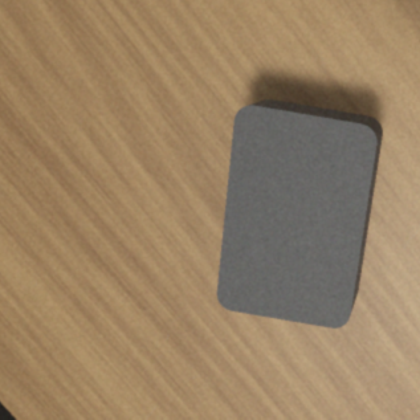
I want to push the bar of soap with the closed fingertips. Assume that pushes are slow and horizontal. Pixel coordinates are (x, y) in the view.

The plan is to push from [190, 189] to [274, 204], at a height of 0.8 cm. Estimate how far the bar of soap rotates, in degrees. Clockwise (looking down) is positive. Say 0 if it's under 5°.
0
